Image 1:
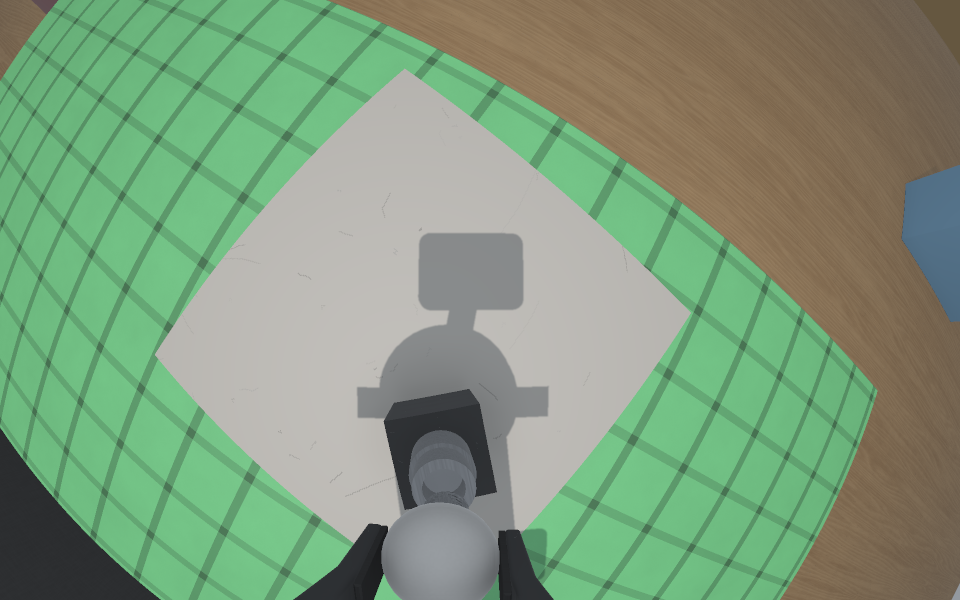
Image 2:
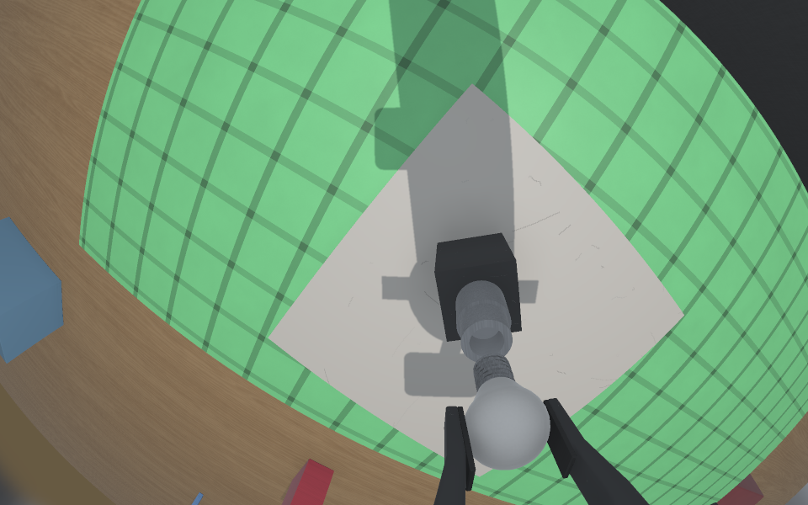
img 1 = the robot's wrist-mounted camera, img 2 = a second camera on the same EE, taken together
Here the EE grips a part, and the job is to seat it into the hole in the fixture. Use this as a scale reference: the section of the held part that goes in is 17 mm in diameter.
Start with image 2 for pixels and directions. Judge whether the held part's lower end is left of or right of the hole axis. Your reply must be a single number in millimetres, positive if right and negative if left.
0.2
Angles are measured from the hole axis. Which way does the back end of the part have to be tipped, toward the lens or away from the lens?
Toward the lens
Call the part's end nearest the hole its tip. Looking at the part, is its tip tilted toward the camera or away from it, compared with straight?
toward
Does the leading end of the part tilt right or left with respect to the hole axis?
Left
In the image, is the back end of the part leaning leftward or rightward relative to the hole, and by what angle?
Rightward, 3.9°
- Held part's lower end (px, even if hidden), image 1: (446, 511)
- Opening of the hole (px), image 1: (444, 489)
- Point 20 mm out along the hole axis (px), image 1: (445, 507)
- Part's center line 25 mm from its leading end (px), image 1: (442, 540)
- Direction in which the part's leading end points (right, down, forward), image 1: [-0.03, 0.12, 0.99]
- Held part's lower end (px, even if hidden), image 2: (491, 367)
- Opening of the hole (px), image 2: (486, 342)
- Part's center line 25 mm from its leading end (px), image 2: (501, 405)
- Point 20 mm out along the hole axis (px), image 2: (490, 365)
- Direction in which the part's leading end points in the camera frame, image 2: [0.04, -0.35, 0.94]
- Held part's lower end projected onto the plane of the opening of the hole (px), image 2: (487, 341)
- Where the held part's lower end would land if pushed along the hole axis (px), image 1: (444, 490)
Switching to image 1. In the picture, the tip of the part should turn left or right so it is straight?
left
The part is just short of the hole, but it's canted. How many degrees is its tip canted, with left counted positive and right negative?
-4.3°
